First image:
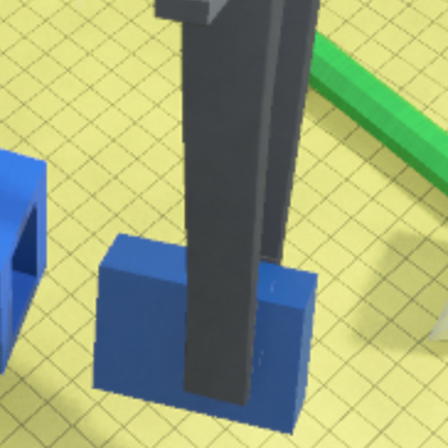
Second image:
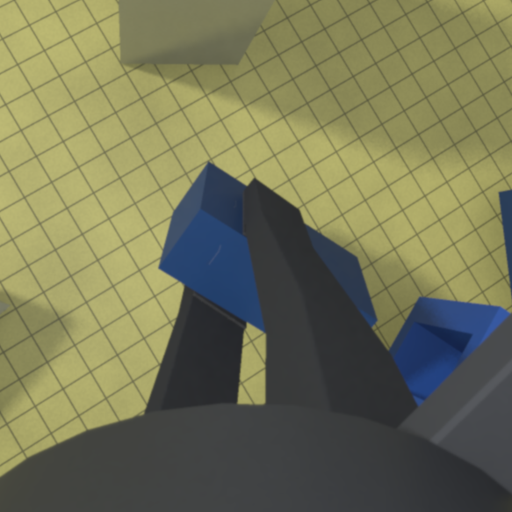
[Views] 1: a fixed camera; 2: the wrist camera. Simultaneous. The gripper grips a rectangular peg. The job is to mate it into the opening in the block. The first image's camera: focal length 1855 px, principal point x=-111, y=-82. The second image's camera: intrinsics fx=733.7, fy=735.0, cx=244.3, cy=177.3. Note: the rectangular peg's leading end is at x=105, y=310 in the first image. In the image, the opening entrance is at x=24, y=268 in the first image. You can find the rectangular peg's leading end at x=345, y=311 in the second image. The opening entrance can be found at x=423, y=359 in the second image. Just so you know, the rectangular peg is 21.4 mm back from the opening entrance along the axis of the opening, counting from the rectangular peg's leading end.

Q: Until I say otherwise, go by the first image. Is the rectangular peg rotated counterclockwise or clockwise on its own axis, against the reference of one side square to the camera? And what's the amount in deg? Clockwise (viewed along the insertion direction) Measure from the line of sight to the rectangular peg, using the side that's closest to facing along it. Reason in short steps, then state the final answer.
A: Across its leading end, its midline runs from x=101, y=369 to x=108, y=248
Square to the camera, that would run from x=91, y=379 to x=118, y=241
So it's rolled about 32° counterclockwise
=> counterclockwise, 32 deg
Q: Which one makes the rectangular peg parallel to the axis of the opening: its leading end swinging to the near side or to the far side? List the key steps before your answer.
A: If it were straight, the rectangular peg would be seen about 82° from end-on
It's seen about 78° from end-on
Its back end leans 82 - 78 = 4° to the near side, so its leading end points to the far side
=> near side
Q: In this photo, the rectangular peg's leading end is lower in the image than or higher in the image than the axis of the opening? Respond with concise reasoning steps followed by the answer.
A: Leading end at x=105, y=310, opening at x=24, y=268
Gap along the axis ≈ 21.4 mm
Pushed straight in, it lands at x=24, y=285
Its miss has a component of 15.6 px toward the bottom of the picture
Scale that way ≈ 4.0 px/mm
Offset = 15.6 / 4.0 = 3.9 mm
=> lower
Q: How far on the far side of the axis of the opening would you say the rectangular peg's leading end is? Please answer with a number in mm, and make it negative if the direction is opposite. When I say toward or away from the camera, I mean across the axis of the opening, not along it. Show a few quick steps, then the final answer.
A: The first image: leading end at x=105, y=310, opening at x=24, y=268
The second image: leading end at x=345, y=311, opening at x=423, y=359
Let g be the gap along the axis, d the offset away from the first image's camera, and s the offset downward in the first image
s ≈ 3.9 mm
In the first image it looks 22.2 mm out along the axis: 0.98 g + 0.19 d = 22.2
In the second image it looks 0.6 mm across the axis (down is positive): 0.6 d - 0.8 s = 0.6
Solving: g = 21.5 mm, d = 6.2 mm
=> 6.2
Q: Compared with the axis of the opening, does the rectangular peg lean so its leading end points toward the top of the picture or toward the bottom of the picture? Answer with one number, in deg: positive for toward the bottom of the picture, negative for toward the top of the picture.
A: 5
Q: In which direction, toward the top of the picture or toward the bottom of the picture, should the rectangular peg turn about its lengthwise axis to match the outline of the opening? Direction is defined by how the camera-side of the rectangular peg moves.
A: down
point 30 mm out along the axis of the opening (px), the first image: x=139, y=304
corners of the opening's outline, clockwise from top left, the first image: x=36, y=198, x=36, y=277, x=12, y=336, x=10, y=259
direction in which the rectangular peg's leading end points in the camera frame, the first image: [-0.92, -0.14, 0.36]
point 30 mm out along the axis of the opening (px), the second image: x=326, y=295
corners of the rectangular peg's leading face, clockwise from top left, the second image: x=357, y=256, x=377, y=320, x=332, y=374, x=319, y=303
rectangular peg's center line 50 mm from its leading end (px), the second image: x=185, y=210
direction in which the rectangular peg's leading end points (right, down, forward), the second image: [0.83, 0.53, 0.18]
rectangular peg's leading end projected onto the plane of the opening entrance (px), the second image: x=412, y=354
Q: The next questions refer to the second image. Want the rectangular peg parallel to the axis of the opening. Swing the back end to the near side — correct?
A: no
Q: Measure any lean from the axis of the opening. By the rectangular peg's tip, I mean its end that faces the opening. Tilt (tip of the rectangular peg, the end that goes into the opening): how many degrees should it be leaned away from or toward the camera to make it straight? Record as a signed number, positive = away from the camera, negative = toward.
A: -6°
